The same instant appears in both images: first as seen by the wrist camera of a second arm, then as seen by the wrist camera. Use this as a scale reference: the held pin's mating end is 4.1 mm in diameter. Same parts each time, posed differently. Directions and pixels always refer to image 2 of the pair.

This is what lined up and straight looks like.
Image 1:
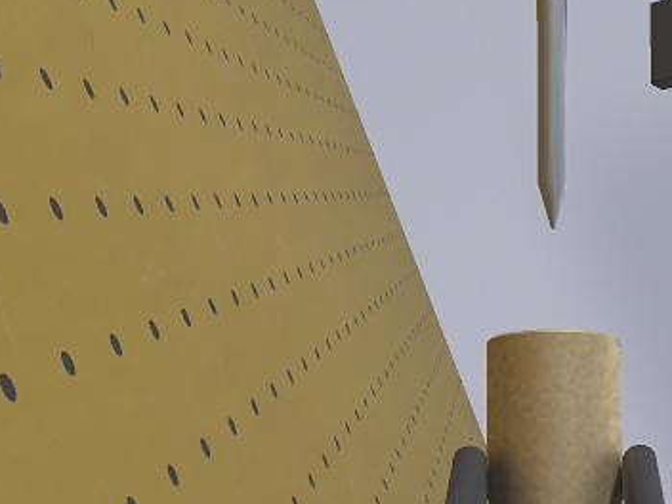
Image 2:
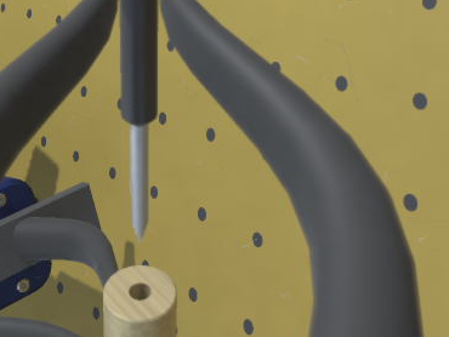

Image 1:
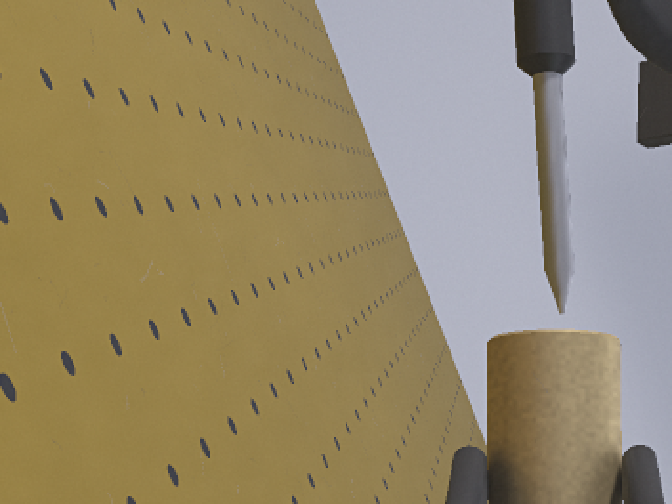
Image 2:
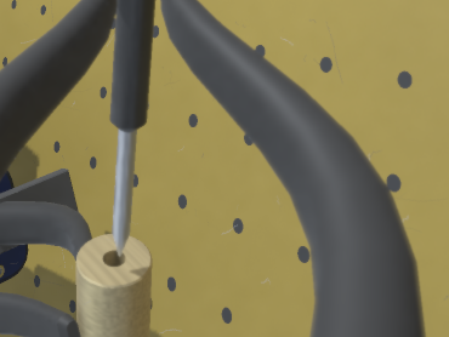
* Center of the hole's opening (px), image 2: [114, 258]

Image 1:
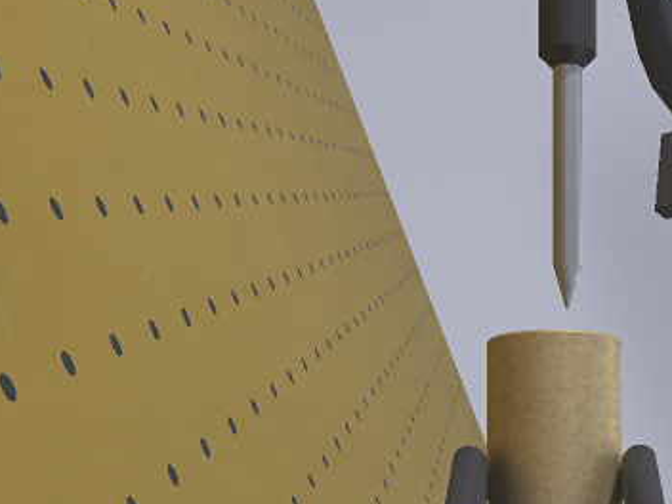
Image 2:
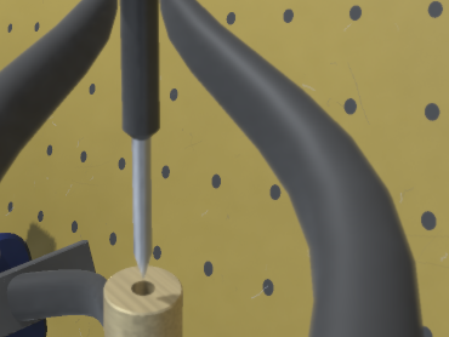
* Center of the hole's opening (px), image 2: [143, 288]

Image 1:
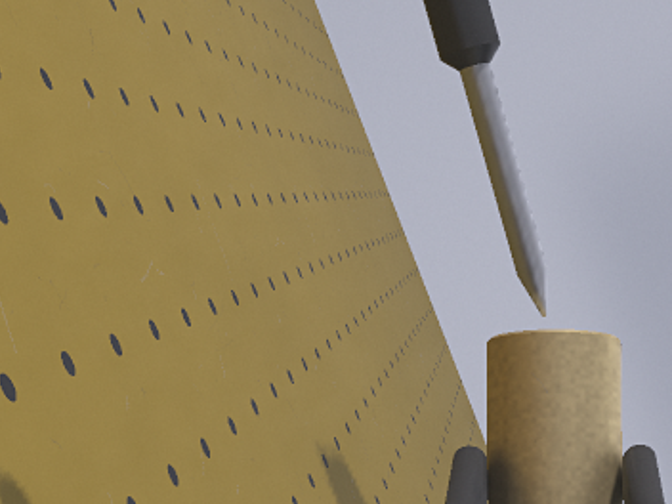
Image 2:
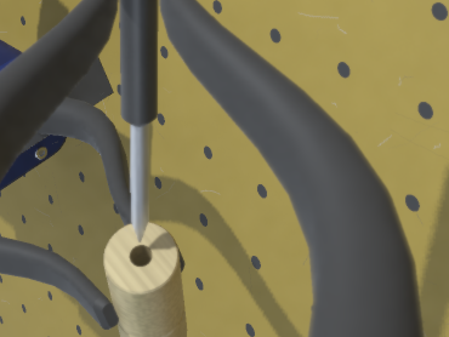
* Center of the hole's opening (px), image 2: [140, 255]

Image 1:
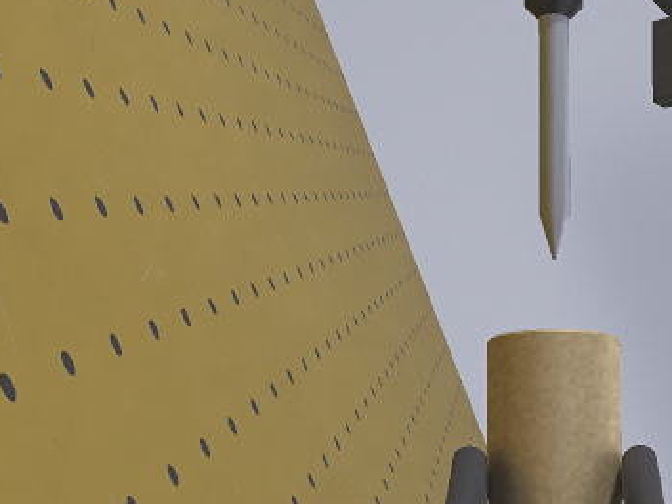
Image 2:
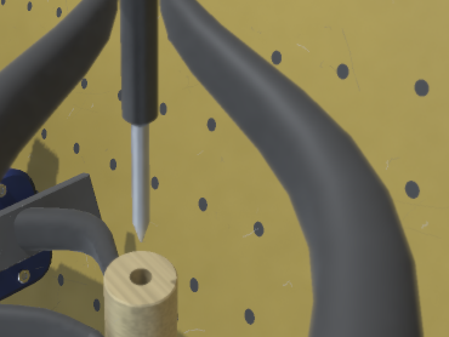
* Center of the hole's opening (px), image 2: [140, 276]

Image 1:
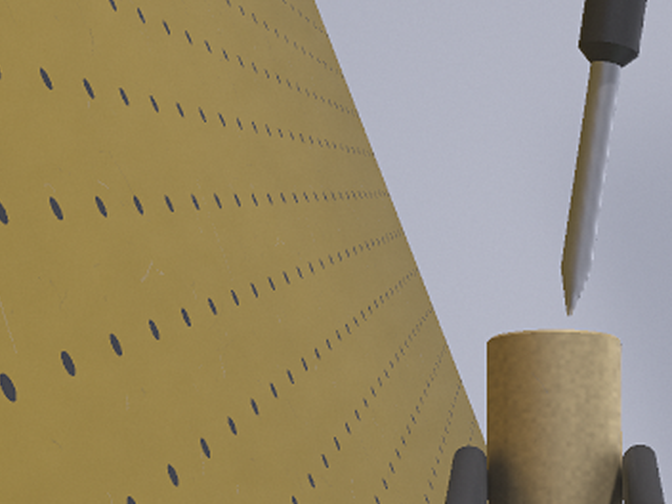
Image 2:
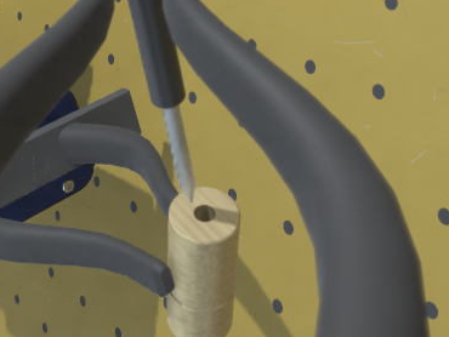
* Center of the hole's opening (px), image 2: [204, 213]
